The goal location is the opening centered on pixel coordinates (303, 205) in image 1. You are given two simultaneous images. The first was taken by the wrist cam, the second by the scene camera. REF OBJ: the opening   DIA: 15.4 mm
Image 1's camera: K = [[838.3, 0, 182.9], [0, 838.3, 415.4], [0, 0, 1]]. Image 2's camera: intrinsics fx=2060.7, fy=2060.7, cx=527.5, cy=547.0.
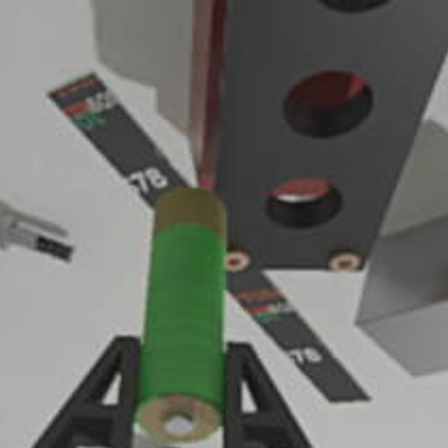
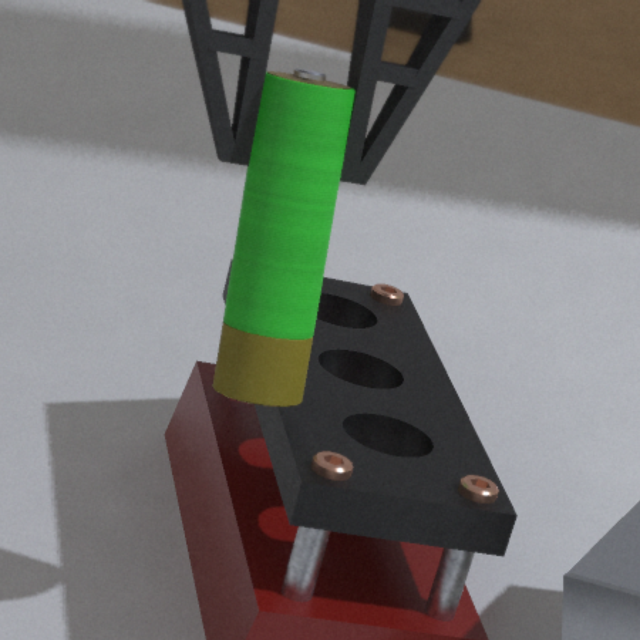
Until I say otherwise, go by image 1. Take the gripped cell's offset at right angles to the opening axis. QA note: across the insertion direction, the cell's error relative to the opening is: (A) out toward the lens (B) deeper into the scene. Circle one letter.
A
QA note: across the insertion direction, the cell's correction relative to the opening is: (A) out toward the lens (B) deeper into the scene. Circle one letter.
B
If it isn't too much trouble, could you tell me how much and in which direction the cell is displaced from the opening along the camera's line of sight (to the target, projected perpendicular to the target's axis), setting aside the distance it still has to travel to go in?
2.9 mm toward the camera
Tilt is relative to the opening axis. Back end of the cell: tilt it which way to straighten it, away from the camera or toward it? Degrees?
Away from the camera, 12°
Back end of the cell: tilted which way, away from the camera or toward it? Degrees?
Toward the camera, 12°
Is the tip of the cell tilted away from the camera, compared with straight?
Yes
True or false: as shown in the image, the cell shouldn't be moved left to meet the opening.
True
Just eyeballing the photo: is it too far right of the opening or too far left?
It's too far left.
